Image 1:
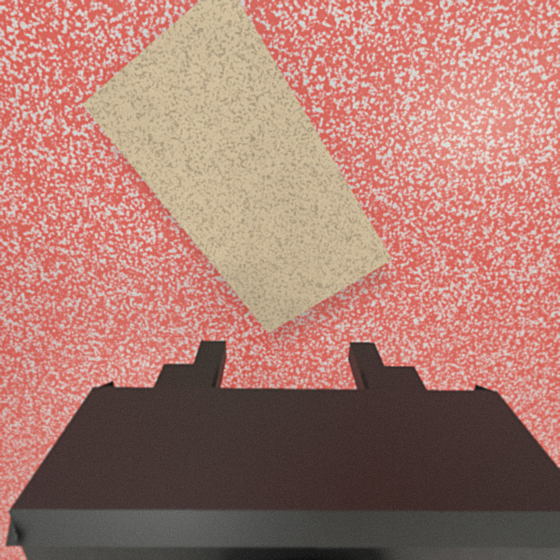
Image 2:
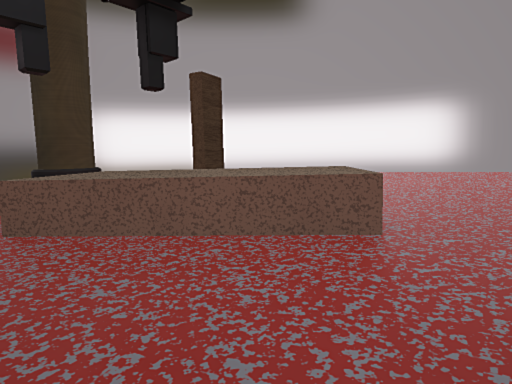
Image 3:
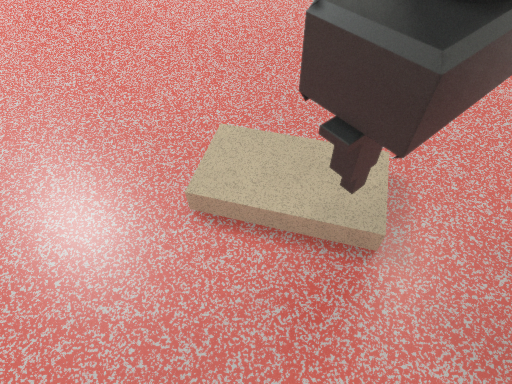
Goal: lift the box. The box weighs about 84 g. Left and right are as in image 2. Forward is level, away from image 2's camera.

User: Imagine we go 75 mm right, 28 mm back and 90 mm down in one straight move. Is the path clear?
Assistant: No.
